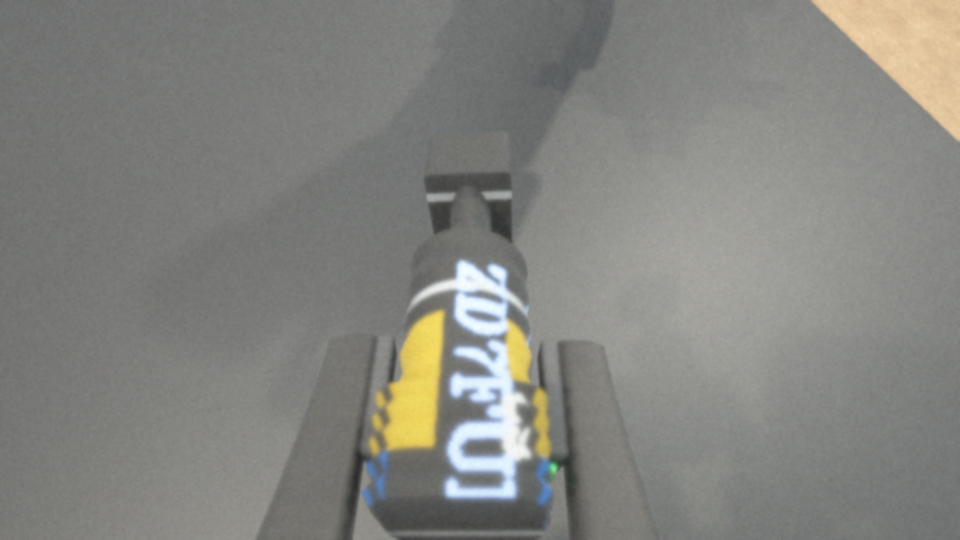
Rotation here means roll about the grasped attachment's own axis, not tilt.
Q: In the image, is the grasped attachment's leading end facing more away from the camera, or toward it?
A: away

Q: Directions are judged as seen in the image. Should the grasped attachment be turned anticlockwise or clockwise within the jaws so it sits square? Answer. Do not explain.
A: clockwise

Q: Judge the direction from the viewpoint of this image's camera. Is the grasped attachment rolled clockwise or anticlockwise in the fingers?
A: anticlockwise
